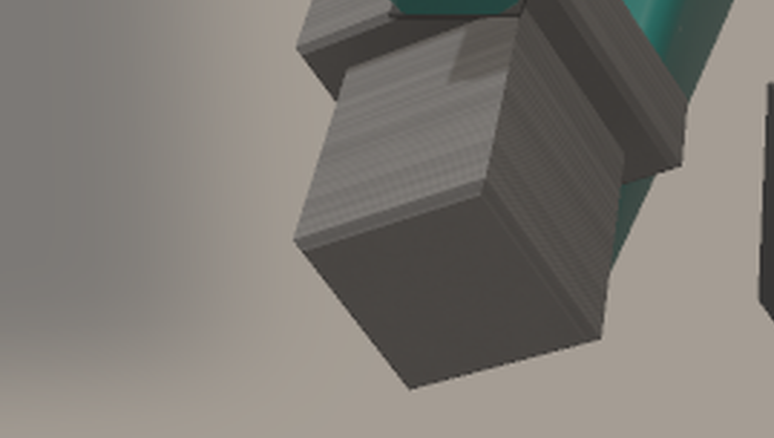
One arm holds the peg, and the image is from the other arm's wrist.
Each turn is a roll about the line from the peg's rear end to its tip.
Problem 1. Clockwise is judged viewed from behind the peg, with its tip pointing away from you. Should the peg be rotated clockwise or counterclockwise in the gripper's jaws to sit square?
Counterclockwise
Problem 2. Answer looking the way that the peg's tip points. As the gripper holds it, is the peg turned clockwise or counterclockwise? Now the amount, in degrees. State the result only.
Clockwise, 19°
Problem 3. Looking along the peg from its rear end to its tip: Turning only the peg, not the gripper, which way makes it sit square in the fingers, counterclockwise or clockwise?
Counterclockwise
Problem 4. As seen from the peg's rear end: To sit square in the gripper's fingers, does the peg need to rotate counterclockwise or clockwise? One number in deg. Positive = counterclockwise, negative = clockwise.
19
